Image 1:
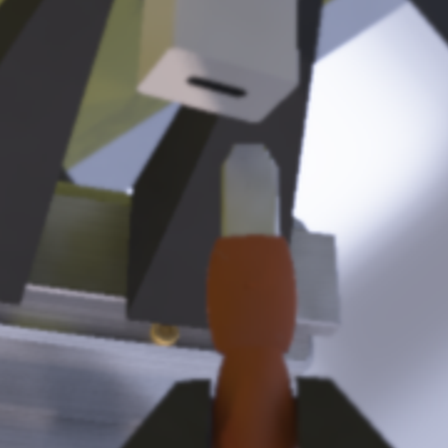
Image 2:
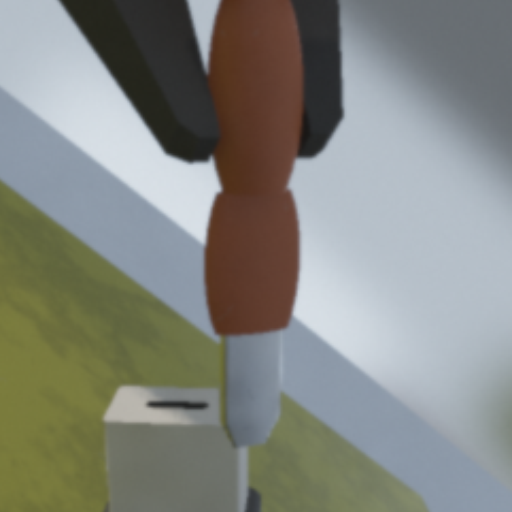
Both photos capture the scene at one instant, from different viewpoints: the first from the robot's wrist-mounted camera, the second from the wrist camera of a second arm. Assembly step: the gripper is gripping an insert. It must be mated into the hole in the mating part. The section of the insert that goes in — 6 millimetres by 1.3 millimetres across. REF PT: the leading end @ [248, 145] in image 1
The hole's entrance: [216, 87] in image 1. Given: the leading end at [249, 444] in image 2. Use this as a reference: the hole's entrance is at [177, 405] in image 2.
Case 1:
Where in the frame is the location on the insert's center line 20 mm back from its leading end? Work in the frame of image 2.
[253, 229]
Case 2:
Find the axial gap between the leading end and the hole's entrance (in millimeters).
0.2
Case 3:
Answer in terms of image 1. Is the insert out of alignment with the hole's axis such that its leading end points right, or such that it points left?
Left
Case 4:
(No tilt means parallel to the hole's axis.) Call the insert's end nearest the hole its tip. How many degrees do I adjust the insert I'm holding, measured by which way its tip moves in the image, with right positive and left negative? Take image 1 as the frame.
2°
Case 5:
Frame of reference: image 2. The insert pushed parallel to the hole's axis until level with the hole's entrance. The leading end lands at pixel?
[249, 446]
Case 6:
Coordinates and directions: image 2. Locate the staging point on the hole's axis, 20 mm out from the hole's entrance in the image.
[170, 211]
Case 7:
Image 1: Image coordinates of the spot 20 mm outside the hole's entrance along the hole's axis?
[210, 276]
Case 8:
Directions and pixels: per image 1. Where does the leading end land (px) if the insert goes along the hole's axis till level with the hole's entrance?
[248, 144]
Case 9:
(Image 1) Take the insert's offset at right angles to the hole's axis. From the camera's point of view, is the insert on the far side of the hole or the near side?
The far side
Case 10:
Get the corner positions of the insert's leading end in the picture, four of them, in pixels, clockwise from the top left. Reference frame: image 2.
[231, 445], [263, 440], [266, 443], [234, 448]
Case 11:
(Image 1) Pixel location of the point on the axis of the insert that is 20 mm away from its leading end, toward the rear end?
[252, 321]
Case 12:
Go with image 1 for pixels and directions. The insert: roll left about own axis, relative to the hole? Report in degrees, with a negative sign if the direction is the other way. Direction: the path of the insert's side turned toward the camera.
27
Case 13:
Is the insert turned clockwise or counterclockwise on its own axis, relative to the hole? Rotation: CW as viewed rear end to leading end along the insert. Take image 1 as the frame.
Counterclockwise
